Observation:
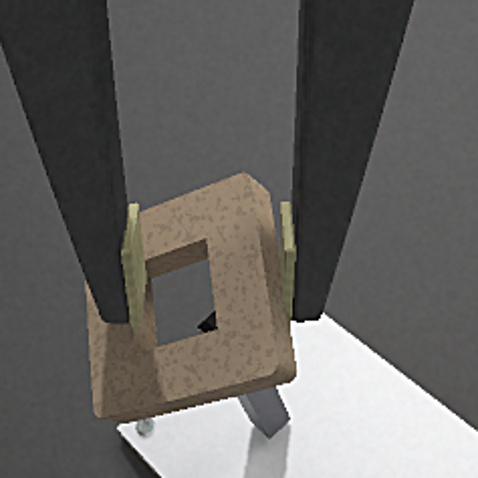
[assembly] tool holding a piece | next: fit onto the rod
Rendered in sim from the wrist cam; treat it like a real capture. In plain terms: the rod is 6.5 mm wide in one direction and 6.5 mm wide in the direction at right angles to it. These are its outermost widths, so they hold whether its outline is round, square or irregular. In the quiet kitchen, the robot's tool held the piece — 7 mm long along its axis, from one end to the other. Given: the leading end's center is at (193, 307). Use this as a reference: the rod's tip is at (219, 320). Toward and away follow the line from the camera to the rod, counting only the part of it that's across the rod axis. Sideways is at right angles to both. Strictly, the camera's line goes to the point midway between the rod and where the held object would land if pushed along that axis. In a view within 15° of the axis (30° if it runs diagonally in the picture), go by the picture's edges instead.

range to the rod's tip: 13.8 cm
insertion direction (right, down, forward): [0.24, 0.57, 0.79]
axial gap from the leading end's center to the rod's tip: 8.2 mm

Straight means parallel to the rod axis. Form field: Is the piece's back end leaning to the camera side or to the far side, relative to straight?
The back end leans 8° to the camera side.

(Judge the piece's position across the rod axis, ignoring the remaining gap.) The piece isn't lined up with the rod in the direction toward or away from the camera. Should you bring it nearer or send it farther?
Farther

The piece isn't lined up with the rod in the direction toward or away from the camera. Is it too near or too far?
Too near

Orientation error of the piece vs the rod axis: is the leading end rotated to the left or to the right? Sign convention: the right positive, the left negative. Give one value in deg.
+20

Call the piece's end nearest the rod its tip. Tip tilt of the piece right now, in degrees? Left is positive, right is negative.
-20°
